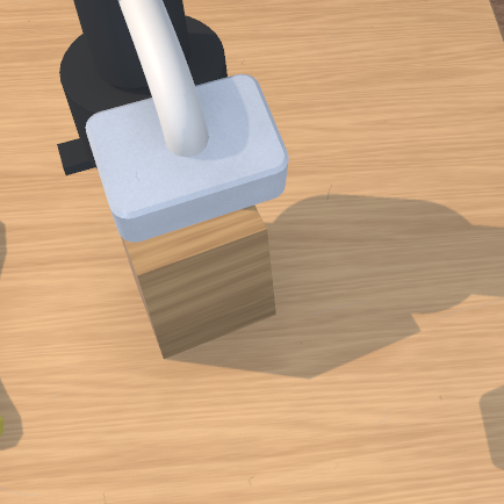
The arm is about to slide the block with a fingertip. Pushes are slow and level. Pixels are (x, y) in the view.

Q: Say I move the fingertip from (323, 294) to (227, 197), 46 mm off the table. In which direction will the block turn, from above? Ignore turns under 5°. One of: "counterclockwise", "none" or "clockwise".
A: counterclockwise
